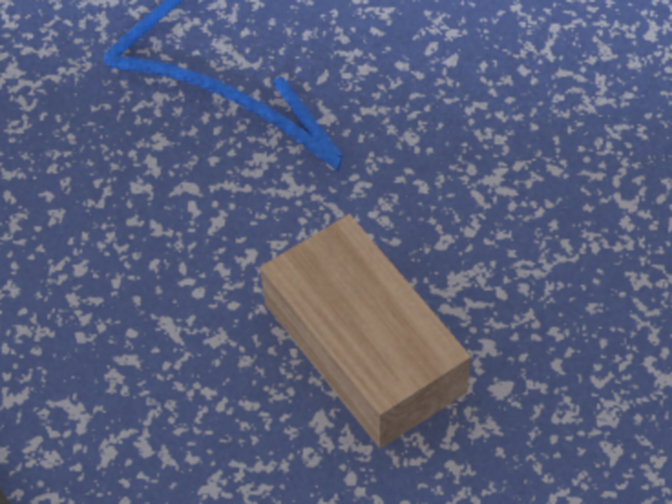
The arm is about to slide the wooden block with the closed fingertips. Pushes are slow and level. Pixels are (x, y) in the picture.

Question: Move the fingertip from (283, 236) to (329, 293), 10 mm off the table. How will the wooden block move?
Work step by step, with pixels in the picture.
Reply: In the picture, it goes mostly down.
The center of mass is at (364, 329). Projected to the push's height, it's at (364, 335).
The push's line passes through the center of mass.
Pushing down, through the center of mass, slides it with almost no turn.
Answer: It slides along with almost no turn.
